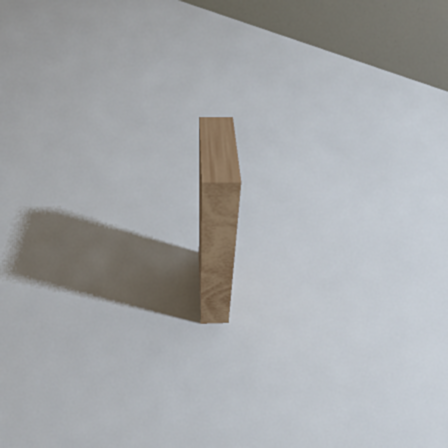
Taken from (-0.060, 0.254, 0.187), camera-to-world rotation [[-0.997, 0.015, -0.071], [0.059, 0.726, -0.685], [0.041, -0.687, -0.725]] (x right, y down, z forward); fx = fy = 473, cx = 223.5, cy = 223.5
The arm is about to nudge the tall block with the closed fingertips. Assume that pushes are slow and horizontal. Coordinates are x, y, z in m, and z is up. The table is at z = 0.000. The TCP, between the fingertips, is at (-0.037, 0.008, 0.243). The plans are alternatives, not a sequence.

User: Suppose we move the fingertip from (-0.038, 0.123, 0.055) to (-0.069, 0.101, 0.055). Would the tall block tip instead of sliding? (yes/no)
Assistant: yes

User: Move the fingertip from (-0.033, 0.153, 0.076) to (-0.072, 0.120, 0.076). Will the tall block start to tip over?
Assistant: Yes.
